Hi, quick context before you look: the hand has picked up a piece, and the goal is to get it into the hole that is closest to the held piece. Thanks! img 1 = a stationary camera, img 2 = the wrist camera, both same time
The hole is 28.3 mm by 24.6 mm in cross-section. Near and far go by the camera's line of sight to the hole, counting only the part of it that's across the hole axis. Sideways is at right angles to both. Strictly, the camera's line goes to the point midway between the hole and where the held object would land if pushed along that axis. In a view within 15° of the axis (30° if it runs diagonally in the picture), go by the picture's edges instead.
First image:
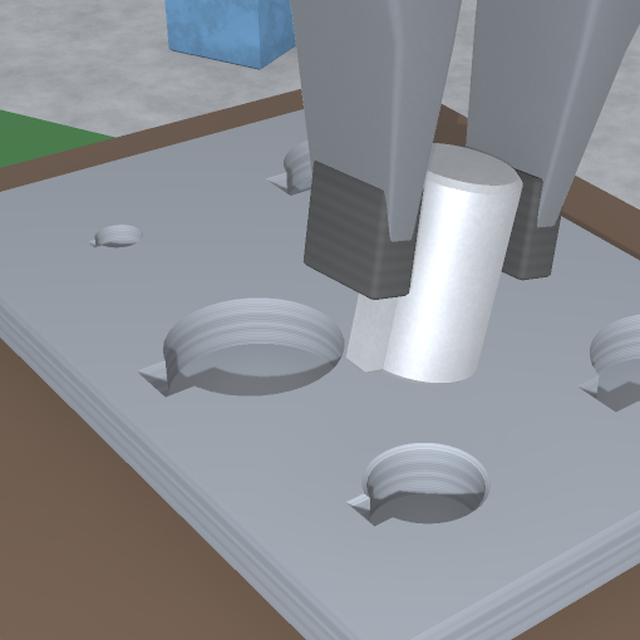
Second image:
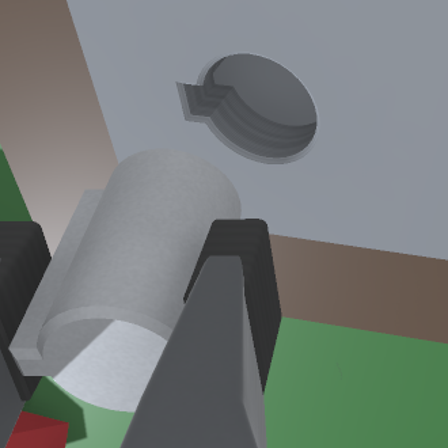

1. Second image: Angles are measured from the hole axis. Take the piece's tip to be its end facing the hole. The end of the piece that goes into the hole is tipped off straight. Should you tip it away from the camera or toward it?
toward
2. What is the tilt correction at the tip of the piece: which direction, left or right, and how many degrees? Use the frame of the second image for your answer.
Right, 10°
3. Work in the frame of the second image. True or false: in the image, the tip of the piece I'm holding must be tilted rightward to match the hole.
True
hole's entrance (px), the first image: (426, 481)
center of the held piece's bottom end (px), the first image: (417, 359)
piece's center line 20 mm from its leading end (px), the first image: (438, 264)
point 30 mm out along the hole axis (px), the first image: (430, 360)
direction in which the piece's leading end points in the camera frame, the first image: [-0.23, 0.87, 0.44]
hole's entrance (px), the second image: (257, 110)
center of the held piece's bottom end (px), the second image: (176, 198)
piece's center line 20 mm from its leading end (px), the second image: (149, 274)
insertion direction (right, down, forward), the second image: [0.23, -0.66, 0.71]
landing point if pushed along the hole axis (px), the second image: (244, 105)
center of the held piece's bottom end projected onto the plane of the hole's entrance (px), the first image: (413, 484)
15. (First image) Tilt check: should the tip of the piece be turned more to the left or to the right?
right
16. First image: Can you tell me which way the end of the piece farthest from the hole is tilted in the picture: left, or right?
Right
